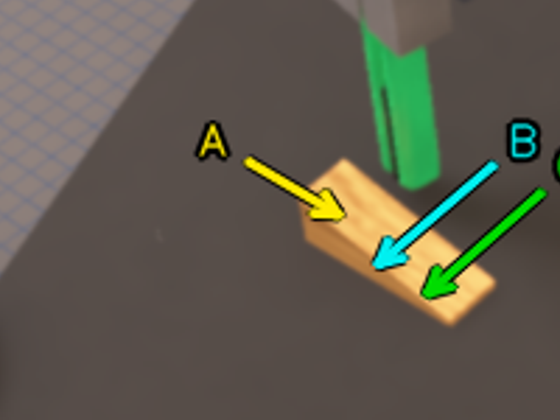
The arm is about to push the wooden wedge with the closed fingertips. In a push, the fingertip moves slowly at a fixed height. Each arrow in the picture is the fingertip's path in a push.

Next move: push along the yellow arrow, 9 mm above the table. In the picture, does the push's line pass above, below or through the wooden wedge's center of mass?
Through it

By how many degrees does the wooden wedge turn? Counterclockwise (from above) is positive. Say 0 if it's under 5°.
0
